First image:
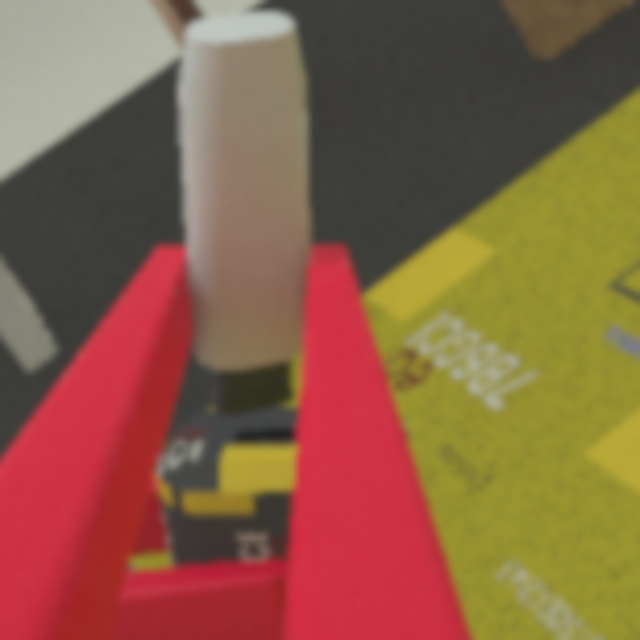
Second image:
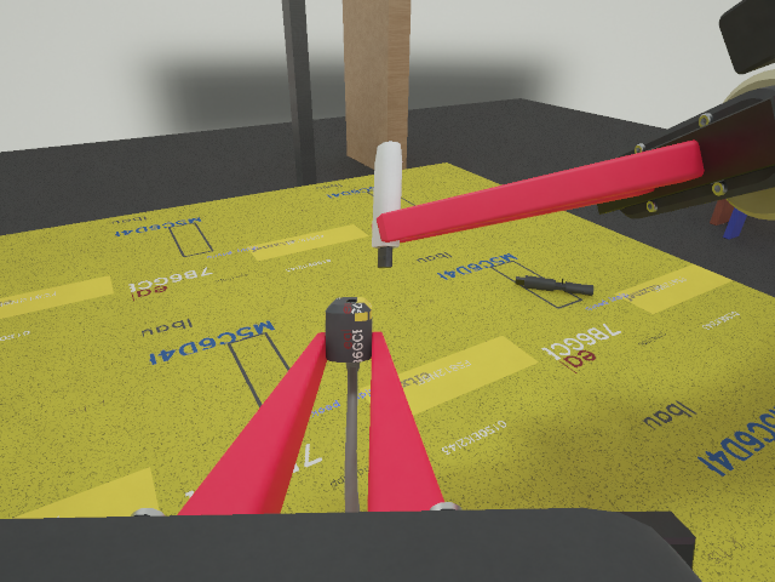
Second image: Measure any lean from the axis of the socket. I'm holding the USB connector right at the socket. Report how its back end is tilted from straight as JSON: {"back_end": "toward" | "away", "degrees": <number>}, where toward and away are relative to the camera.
{"back_end": "away", "degrees": 6}

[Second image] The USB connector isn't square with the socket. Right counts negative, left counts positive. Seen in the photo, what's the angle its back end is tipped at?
-3°

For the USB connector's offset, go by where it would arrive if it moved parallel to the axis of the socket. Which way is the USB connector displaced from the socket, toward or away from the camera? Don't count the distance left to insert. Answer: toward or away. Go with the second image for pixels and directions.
away

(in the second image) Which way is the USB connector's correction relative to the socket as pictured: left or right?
Left

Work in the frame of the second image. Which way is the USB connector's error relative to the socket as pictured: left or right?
Right

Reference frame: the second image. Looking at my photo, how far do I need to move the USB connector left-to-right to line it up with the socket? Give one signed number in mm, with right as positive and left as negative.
-11.4 mm
